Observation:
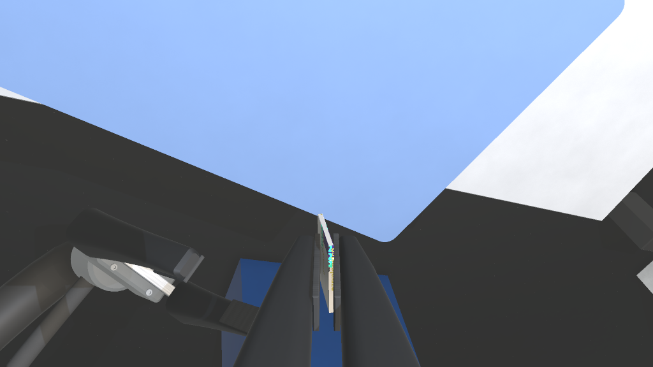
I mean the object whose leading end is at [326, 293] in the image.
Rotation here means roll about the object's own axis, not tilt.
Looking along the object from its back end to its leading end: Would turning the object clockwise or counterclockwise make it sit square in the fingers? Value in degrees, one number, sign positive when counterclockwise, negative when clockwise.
-11
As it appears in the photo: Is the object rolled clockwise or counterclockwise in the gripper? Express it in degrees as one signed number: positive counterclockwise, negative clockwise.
11
